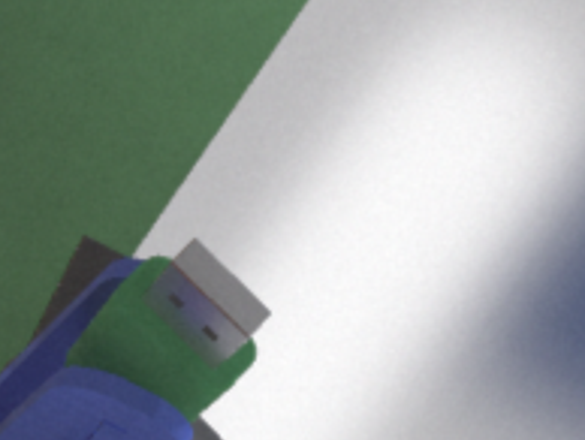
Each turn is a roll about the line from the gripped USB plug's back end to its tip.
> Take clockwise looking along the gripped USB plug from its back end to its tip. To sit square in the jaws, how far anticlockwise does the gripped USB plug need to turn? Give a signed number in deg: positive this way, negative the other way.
-18
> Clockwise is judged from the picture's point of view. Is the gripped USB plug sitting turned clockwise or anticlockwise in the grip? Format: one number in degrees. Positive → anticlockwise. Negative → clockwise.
-18
